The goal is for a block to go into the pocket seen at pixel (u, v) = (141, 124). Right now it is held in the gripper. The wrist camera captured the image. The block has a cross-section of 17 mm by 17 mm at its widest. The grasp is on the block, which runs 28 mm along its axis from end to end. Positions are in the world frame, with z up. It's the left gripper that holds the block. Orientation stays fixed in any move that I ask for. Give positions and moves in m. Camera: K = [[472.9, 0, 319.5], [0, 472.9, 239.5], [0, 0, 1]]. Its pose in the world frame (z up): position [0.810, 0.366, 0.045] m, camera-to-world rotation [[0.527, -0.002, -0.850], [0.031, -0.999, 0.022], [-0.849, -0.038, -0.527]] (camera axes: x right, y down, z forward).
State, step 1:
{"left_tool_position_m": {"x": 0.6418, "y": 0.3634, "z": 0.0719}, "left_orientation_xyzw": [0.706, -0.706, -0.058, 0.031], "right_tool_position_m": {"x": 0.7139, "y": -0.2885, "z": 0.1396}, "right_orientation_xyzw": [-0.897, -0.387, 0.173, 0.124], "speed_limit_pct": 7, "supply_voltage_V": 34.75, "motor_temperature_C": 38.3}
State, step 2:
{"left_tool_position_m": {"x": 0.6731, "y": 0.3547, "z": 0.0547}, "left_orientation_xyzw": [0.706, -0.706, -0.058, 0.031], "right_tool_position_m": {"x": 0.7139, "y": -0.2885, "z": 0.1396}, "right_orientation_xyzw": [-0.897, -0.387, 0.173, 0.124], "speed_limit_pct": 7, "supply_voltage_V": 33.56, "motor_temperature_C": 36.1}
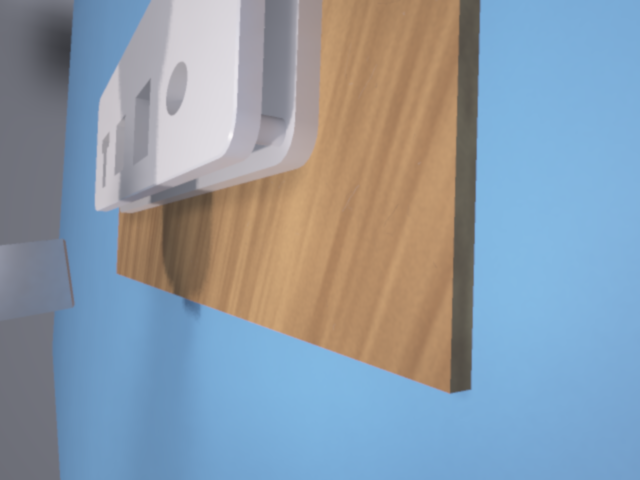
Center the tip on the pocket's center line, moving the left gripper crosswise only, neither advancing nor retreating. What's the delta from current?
{"x": -0.0004, "y": 0.0410, "z": 0.0000}
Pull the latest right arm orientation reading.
[-0.897, -0.387, 0.173, 0.124]
